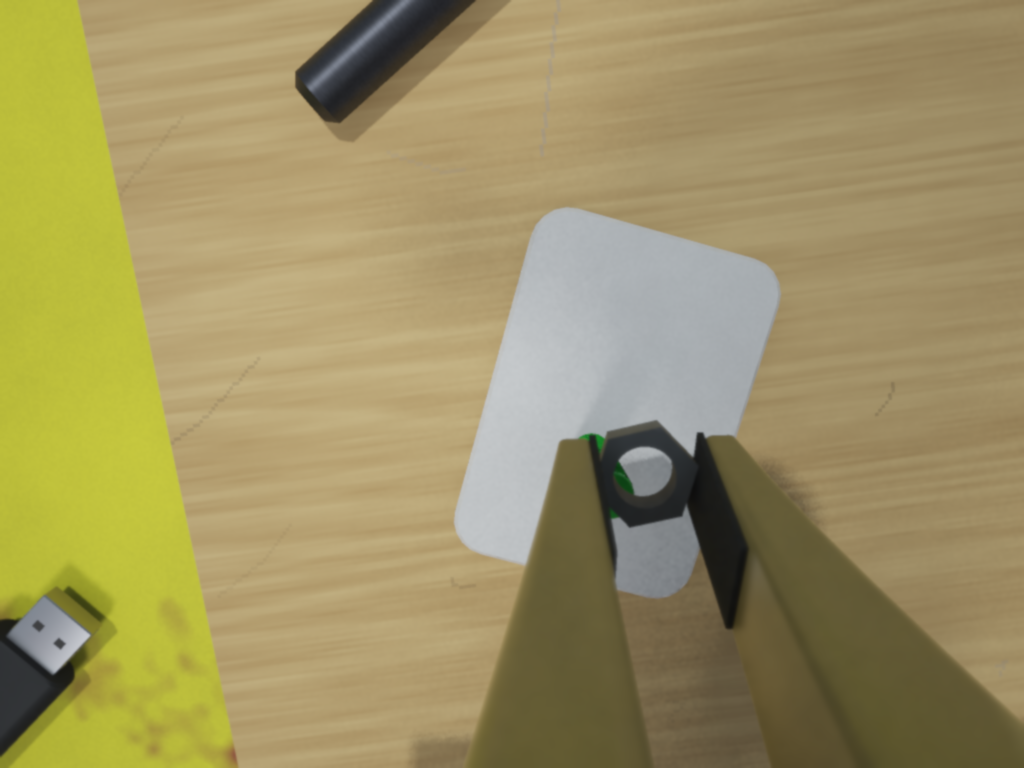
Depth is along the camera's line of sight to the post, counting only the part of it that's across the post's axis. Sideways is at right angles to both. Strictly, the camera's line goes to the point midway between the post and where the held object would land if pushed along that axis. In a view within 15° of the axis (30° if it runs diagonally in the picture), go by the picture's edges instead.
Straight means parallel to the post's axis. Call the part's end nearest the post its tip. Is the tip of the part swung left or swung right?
It's swung right.
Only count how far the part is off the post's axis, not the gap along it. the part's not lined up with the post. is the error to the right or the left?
to the right
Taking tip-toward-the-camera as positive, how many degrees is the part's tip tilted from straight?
-5 degrees
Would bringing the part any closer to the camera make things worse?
Yes
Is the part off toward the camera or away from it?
toward
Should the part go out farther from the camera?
Yes
